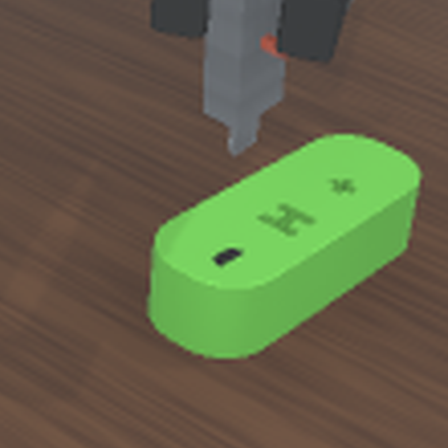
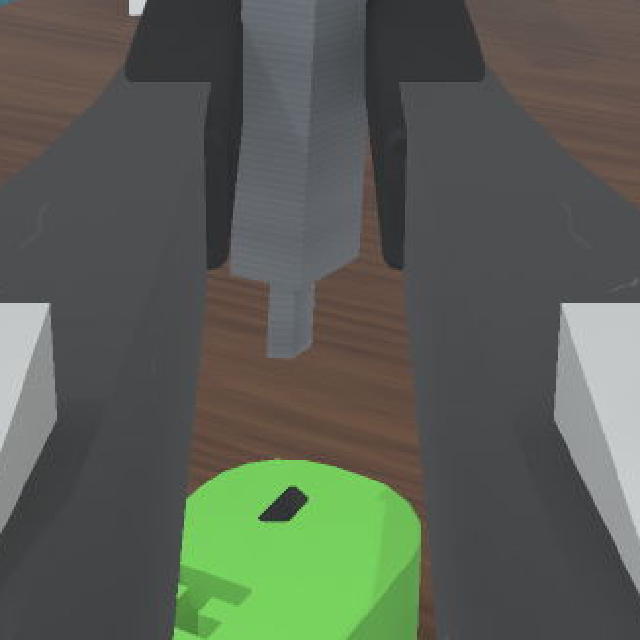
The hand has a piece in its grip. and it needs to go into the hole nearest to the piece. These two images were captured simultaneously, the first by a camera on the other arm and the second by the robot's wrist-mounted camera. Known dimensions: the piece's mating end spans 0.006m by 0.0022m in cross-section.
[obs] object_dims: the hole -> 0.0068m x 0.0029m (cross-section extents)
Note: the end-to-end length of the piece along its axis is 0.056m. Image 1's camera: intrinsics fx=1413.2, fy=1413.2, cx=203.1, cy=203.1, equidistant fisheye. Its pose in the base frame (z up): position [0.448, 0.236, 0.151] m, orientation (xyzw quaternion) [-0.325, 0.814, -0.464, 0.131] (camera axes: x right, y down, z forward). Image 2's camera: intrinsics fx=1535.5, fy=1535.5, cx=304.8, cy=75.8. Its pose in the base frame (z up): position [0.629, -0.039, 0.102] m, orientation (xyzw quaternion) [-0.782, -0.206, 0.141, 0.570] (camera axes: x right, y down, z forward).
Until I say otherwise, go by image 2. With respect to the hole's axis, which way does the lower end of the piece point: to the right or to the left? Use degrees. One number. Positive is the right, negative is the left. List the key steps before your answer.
Lower end at (291, 350)
30 mm back along its center line: (308, 29)
If it were straight, that would be at (295, 38)
The difference has a component of 12.5 px to the right
At about 11.45 px/mm, that's 12.5 / 11.45 = 1.1 mm
Its back end leans asin(1.1 / 30) = 2° that way, so its lower end points to the left
Final answer: -2
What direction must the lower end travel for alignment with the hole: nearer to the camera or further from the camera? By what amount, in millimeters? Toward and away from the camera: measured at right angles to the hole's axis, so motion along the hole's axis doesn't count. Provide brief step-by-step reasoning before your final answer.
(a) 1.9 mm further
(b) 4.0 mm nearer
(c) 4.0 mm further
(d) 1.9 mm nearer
Image 2: lower end at (291, 350), hole at (286, 505)
Image 1: lower end at (240, 146), hole at (226, 256)
Let g be the gap along the axis, d the offset away from image 2's camera, and s the offset to the right in image 2
s ≈ 0.3 mm
In image 2 it looks 13.8 mm out along the axis: 0.83 g + 0.55 d = 13.8
In image 1 it looks 18.3 mm out along the axis: 0.83 g - 0.56 d + 0.07 s = 18.3
Solving: g = 19.3 mm, d = -4.0 mm
Final answer: c
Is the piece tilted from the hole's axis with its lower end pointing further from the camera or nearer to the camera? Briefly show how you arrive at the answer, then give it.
If it were straight, the piece would be seen about 62° from end-on
It's seen about 69° from end-on
Its back end leans 69 - 62 = 7° further from the camera, so its lower end points nearer to the camera
Final answer: nearer
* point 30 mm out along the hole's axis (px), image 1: (245, 101)
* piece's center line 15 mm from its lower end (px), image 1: (244, 70)
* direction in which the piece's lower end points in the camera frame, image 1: [-0.03, 0.77, 0.63]
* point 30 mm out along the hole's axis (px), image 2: (289, 225)
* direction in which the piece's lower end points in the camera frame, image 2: [-0.05, 0.98, 0.19]
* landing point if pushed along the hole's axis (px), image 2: (289, 530)
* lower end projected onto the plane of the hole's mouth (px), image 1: (229, 242)
